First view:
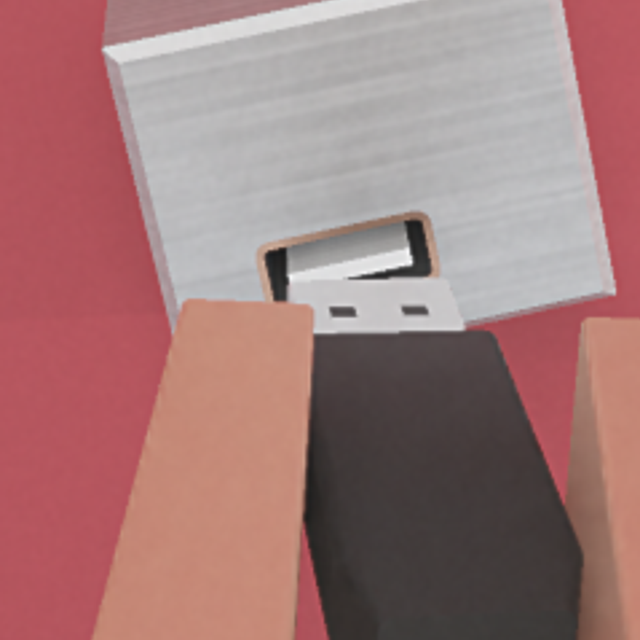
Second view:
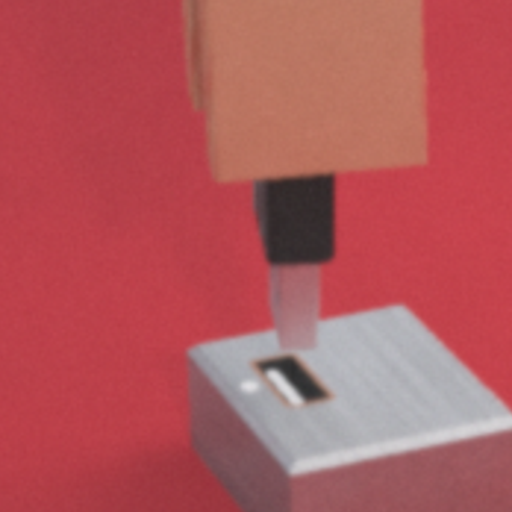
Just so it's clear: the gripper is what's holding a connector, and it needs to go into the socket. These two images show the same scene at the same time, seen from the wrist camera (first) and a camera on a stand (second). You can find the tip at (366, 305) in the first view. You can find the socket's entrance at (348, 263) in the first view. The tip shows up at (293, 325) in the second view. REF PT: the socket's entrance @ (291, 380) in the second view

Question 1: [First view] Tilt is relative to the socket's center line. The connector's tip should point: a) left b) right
b
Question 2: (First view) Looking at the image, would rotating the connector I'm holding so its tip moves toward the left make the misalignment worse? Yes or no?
Yes
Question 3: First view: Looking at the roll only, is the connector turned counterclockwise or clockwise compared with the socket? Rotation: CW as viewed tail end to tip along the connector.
Clockwise
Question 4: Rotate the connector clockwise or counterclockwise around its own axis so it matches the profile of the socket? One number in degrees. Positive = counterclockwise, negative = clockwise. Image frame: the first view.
15
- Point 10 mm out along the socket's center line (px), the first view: (355, 323)
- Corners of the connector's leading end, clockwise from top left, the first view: (288, 279), (447, 276), (443, 331), (285, 334)
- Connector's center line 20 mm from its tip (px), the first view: (406, 435)
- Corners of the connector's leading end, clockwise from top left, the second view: (268, 301), (305, 299), (318, 349), (280, 352)
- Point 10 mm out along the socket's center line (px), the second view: (289, 304)
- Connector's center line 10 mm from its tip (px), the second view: (293, 251)
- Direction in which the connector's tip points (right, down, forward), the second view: [0.00, 0.88, 0.48]
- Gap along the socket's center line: 0.008 m
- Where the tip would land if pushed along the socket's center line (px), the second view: (295, 383)
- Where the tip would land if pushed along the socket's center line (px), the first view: (361, 260)
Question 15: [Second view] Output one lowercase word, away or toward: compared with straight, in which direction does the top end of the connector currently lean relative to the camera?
toward
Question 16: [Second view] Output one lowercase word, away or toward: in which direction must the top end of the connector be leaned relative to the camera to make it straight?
away
